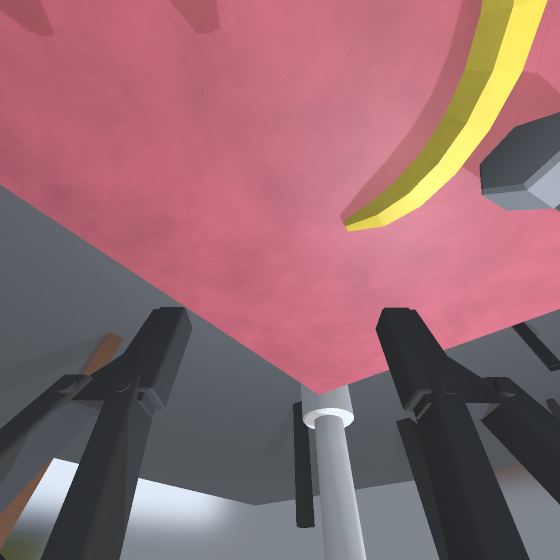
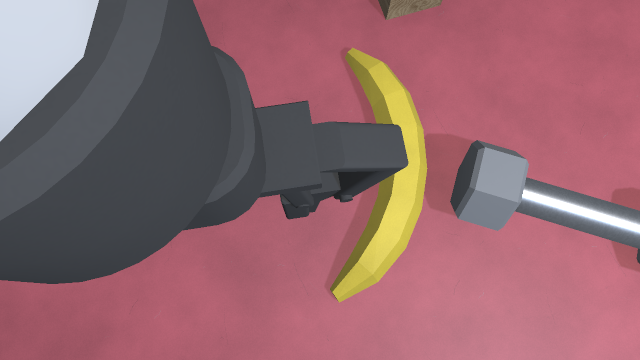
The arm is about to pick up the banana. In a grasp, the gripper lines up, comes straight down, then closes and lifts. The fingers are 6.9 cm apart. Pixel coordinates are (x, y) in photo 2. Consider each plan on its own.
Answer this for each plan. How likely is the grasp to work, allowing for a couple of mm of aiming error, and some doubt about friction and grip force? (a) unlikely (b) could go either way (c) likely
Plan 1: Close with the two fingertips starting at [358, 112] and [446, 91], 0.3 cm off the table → c
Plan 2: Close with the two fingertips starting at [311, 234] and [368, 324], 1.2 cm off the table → a
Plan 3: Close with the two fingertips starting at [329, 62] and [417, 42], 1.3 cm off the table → a
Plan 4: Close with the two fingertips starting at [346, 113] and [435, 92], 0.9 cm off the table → c
